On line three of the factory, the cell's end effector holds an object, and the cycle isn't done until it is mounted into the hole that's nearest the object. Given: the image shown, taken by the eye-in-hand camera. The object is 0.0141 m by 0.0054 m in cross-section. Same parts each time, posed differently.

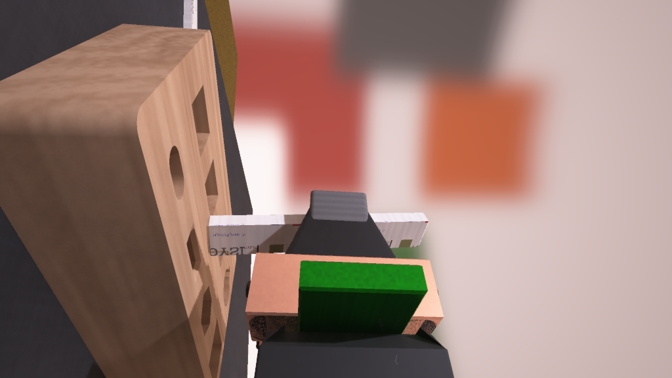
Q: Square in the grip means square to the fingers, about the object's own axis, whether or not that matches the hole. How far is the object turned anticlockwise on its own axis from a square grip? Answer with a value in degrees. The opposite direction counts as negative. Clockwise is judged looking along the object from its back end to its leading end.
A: -10
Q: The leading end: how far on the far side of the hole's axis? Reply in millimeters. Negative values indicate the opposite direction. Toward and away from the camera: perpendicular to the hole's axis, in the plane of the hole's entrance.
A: -3.6
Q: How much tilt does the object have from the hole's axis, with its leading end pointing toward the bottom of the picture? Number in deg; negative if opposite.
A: 0
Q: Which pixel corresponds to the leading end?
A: (207, 236)
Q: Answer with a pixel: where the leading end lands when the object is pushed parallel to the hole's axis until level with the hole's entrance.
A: (192, 236)
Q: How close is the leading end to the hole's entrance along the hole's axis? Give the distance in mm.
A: 5.1 mm

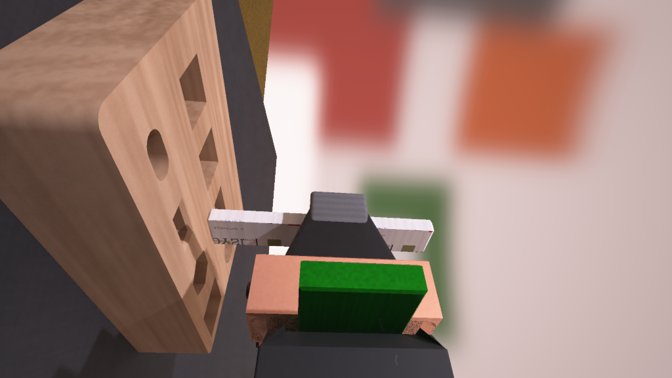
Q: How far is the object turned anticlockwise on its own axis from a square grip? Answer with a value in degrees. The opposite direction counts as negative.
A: 0
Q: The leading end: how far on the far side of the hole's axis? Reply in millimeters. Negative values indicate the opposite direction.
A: 0.0
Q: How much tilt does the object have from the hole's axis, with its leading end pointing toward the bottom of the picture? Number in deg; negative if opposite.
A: 0
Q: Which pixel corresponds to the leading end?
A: (210, 226)
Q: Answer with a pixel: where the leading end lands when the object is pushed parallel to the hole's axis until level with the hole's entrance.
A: (183, 225)
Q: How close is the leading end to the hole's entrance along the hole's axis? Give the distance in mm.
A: 9.8 mm

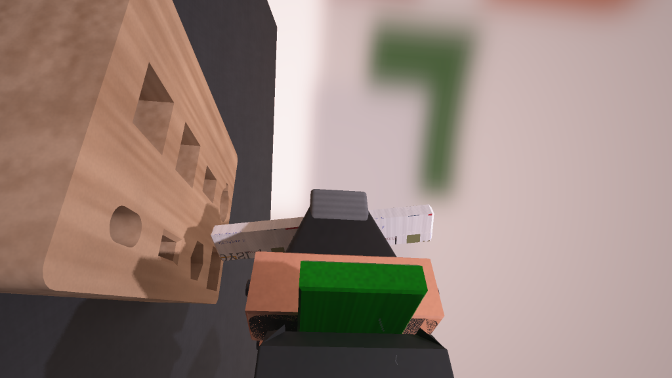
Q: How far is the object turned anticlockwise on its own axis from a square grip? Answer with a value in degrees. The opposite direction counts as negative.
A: -9
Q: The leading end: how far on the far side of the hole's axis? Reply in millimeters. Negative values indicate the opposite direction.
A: 3.2
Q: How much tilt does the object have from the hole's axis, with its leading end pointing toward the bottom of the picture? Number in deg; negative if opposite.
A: 8
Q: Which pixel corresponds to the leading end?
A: (216, 243)
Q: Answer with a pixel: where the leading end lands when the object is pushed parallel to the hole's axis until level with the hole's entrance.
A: (175, 242)
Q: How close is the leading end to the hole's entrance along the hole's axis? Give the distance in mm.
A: 15.6 mm

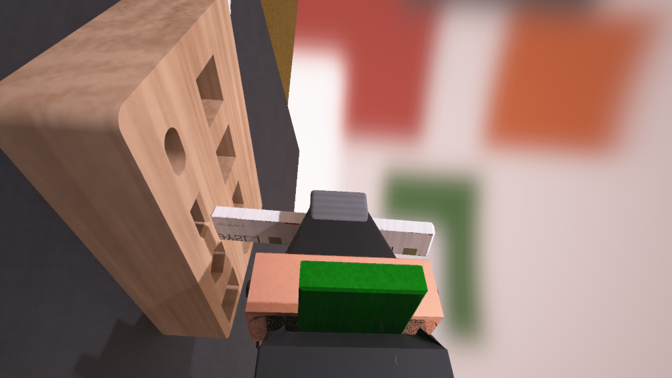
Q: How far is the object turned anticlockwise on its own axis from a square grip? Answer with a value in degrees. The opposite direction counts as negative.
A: 0
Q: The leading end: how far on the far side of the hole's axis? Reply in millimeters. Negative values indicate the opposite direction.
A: -0.3
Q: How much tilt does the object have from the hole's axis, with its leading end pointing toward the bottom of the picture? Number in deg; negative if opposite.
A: -1
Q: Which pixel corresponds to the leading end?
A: (215, 222)
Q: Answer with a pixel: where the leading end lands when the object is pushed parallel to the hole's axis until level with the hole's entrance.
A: (200, 221)
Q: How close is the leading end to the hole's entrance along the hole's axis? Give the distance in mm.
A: 6.2 mm

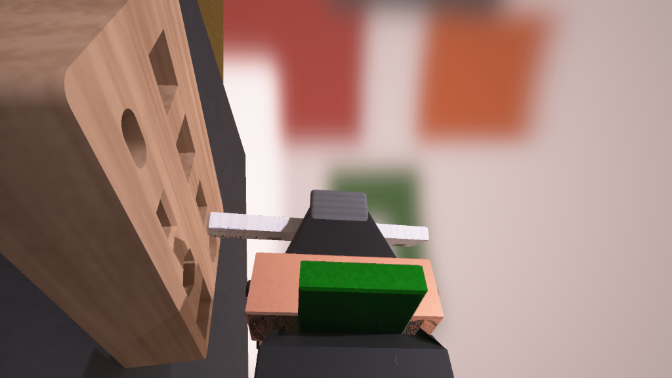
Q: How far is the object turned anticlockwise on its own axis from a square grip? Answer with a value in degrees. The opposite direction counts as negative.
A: 24
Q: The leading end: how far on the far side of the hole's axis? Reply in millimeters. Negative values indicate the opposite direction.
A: 1.0
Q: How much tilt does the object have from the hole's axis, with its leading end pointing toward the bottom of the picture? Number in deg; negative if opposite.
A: -7
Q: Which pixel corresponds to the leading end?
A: (207, 224)
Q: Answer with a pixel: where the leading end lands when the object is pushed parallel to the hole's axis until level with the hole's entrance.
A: (168, 226)
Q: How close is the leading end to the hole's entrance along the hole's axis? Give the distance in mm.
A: 12.4 mm

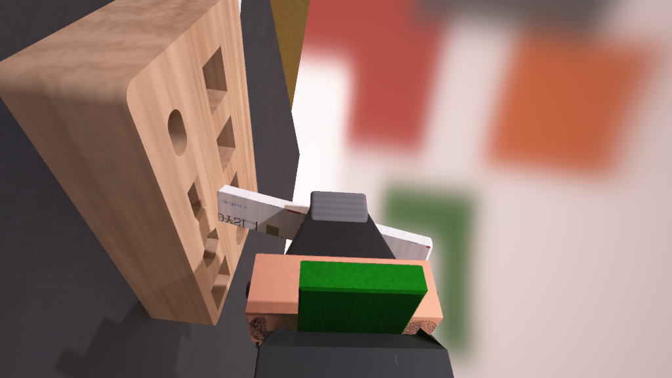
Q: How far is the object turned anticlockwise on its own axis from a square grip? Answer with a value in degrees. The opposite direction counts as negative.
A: -15
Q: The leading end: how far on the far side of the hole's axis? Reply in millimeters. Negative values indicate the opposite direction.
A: -2.9
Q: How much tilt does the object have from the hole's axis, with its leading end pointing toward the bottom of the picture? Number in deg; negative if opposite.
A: -7
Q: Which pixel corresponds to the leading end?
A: (219, 202)
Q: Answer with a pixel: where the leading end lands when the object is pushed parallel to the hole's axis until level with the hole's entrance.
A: (194, 199)
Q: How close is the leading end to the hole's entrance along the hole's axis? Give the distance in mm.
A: 10.1 mm

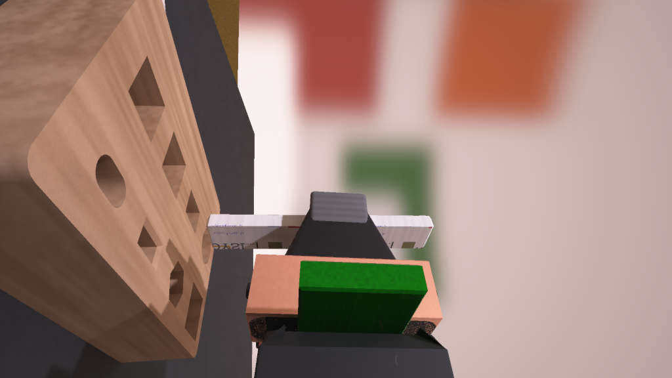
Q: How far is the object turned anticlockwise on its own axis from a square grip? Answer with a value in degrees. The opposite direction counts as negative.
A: 0
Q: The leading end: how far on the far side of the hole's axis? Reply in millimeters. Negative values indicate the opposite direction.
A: 2.6
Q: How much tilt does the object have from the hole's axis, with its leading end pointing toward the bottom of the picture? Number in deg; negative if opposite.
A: -1
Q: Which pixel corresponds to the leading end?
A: (209, 232)
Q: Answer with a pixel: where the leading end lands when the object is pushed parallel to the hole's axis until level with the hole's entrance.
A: (154, 233)
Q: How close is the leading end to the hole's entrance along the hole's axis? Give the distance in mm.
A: 19.2 mm

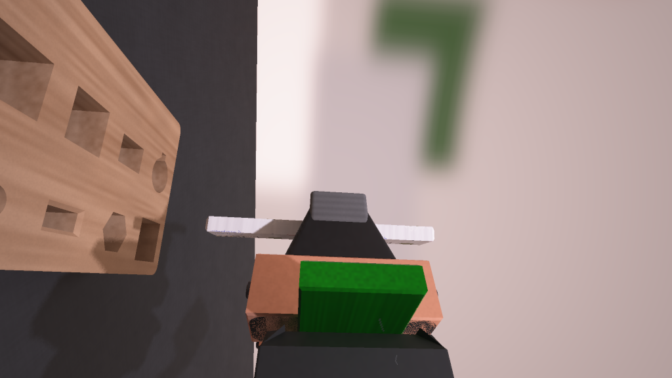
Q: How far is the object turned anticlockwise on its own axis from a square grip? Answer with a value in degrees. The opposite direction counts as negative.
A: 29
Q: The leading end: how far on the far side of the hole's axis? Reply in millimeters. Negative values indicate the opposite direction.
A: -0.3
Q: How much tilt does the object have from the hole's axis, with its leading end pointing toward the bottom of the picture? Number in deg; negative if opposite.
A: 0
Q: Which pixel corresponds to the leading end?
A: (210, 226)
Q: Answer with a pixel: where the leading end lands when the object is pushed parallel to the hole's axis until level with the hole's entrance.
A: (64, 219)
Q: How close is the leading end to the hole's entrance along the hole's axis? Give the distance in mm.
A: 51.6 mm
